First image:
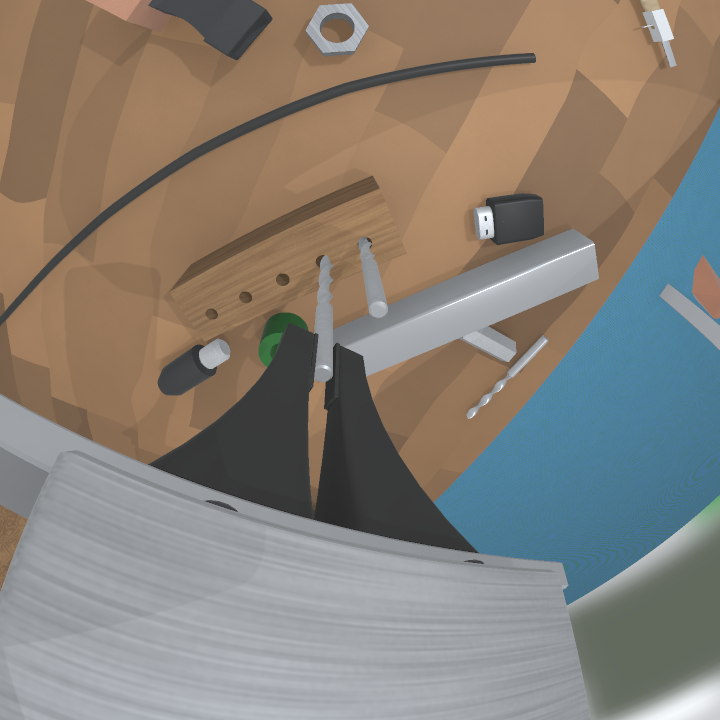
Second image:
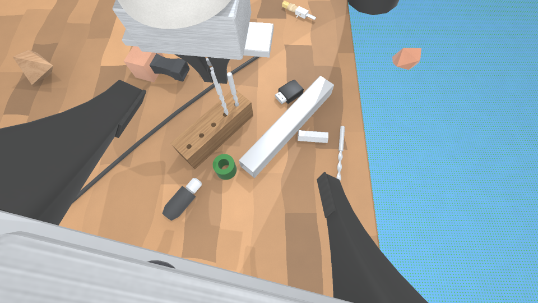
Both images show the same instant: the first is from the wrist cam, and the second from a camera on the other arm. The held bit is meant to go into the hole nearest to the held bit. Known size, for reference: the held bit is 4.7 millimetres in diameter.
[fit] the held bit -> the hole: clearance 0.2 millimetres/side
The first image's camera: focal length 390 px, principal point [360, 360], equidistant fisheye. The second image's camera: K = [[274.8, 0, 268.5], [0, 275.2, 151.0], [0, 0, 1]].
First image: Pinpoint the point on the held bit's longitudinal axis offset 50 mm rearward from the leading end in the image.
[323, 335]
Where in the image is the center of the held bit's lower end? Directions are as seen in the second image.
[226, 113]
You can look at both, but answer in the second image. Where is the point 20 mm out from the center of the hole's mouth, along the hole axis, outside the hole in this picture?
[221, 103]
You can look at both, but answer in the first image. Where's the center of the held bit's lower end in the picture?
[326, 260]
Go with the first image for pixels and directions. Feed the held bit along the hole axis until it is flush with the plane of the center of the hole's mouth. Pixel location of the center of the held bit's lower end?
[326, 260]
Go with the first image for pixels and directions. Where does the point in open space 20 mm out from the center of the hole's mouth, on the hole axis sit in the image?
[321, 285]
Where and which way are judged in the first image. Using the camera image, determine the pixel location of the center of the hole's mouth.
[322, 261]
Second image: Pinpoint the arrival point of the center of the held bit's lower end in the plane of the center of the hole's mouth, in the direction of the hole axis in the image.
[226, 113]
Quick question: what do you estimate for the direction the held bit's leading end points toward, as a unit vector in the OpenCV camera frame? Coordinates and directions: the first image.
[-0.06, -0.59, 0.81]
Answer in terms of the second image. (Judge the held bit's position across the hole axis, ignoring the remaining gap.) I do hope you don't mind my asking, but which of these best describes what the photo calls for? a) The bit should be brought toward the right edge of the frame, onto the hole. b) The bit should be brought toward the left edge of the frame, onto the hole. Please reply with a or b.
b
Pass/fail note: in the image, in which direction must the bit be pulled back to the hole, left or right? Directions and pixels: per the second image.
Left
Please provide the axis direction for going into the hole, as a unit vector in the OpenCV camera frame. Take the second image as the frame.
[0.02, 0.39, 0.92]
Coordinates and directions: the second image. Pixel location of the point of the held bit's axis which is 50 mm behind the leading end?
[217, 83]
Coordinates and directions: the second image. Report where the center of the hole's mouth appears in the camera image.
[225, 114]
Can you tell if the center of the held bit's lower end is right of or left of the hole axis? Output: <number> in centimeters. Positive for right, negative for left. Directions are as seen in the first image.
0.1
